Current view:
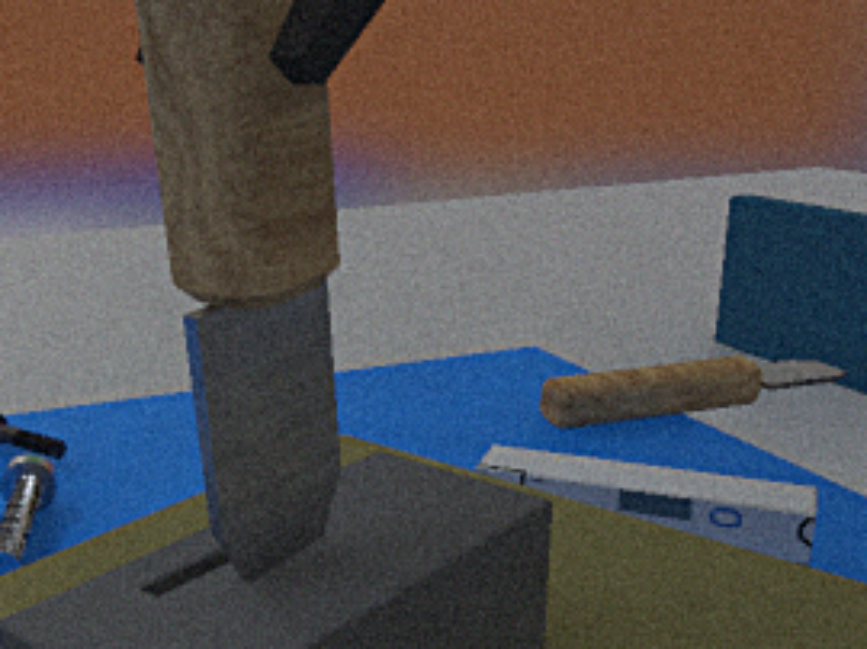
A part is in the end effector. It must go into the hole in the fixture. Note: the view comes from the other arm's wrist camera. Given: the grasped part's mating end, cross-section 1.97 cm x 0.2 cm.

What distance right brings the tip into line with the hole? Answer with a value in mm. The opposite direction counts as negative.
-8
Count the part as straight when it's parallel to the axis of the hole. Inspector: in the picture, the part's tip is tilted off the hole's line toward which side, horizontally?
Right
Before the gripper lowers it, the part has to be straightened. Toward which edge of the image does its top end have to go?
Right
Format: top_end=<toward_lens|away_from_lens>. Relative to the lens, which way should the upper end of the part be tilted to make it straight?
top_end=away_from_lens
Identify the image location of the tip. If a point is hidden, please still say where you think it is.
x=284, y=557
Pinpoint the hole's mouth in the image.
x=215, y=559
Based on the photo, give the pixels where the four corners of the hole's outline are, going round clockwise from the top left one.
x=139, y=586, x=266, y=527, x=284, y=534, x=157, y=595
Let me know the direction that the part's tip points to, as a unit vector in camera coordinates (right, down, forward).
[0.10, 0.91, 0.40]
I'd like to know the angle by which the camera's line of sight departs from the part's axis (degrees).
59
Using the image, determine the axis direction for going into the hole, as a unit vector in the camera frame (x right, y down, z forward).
[0.04, 0.94, 0.33]
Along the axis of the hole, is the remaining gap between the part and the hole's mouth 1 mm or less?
yes
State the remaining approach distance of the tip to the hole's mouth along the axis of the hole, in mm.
1 mm
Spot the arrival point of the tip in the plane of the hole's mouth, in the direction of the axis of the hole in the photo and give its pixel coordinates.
x=284, y=563
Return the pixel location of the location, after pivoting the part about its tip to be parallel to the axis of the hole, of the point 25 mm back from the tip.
x=278, y=351
